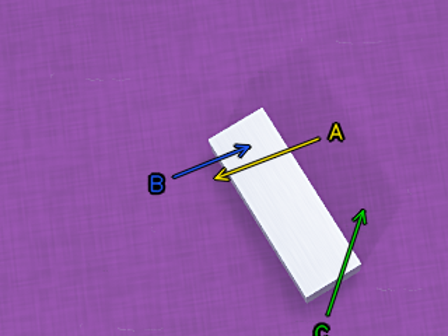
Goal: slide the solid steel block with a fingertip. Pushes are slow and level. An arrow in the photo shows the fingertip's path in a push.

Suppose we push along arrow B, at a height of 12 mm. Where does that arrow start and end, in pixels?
From (173, 177) to (248, 146)

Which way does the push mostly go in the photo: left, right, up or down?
right

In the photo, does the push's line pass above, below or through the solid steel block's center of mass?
Above it

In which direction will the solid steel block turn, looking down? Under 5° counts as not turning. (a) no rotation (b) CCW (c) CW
c
